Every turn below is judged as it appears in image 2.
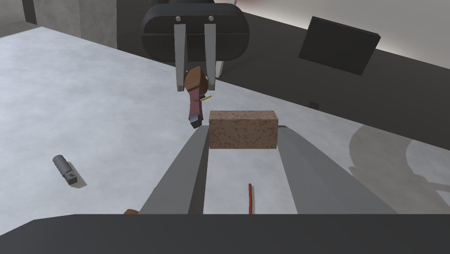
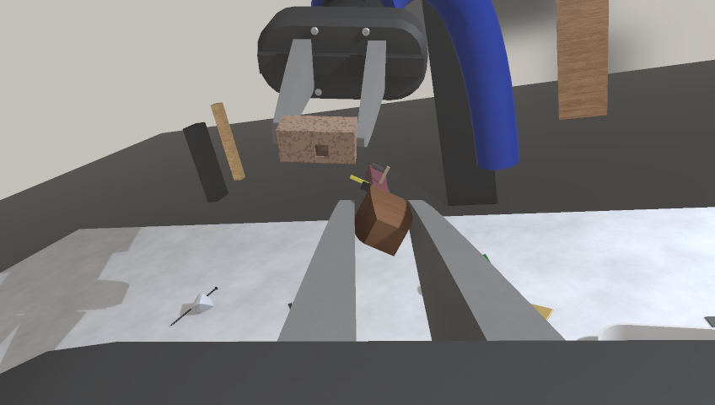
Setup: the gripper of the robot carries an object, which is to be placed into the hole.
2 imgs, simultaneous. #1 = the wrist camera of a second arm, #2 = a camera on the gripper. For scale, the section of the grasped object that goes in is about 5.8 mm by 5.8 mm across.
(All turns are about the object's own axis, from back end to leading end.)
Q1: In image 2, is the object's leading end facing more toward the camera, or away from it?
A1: away

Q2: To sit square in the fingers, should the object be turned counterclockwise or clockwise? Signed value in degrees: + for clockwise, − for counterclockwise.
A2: -25

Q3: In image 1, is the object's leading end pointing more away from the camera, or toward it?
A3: toward

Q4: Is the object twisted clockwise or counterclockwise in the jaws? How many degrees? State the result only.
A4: 25° clockwise
